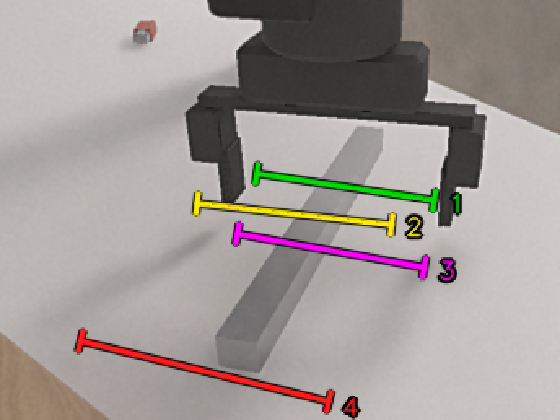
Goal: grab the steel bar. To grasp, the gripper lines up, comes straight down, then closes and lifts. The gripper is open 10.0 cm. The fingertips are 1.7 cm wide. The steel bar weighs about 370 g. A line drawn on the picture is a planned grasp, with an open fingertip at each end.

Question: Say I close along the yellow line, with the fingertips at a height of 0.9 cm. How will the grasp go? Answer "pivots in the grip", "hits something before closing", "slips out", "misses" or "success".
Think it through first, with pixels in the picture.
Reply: Open fingertips: (197, 203) and (391, 224)
Way in: clear.
The fingers overlap it by 0.5 cm from their tips.
Width at the pads: 1.5 cm
Once gripped, the pads press on it head-on.
Weight: about 370 g
Center of mass: (320, 219), 0.1 cm horizontally from the middle of where it's gripped
The pads can hold that.
Answer: success
